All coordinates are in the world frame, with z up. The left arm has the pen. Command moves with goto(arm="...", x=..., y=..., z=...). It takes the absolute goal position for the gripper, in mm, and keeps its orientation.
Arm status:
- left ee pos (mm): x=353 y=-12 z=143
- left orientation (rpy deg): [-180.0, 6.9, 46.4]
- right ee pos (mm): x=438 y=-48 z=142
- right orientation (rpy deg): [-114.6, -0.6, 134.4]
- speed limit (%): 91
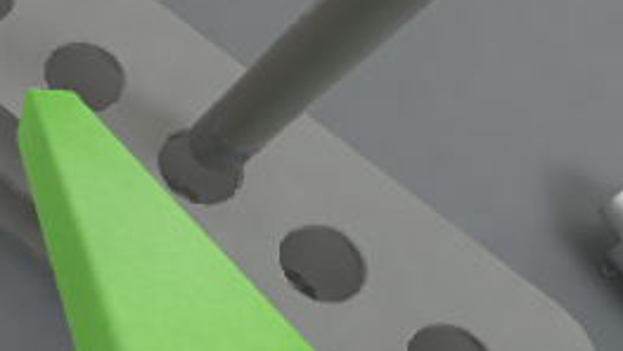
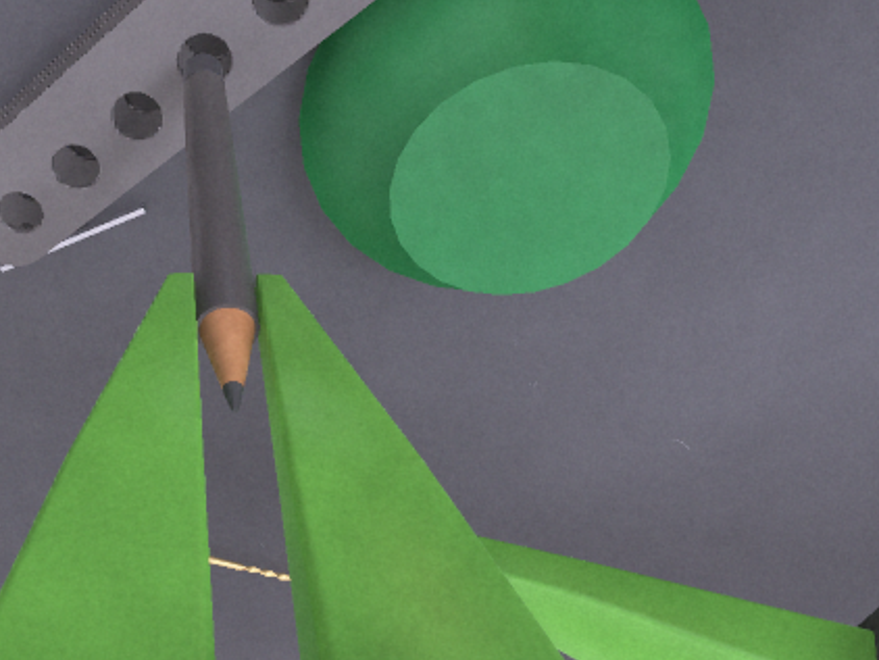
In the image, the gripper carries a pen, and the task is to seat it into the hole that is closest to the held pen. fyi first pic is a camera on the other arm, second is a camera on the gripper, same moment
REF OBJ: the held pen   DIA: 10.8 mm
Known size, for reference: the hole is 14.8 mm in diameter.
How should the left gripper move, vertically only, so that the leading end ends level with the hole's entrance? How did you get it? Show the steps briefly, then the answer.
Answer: Now at x=353 y=-12 z=143
Move by x=0 y=0 z=-8
x: 353 + 0 = 353
y: -12 + 0 = -12
z: 143 - 8 = 135
So: goto(arm="left", x=353, y=-12, z=135)
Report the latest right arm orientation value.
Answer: [-114.6, -0.6, 134.4]
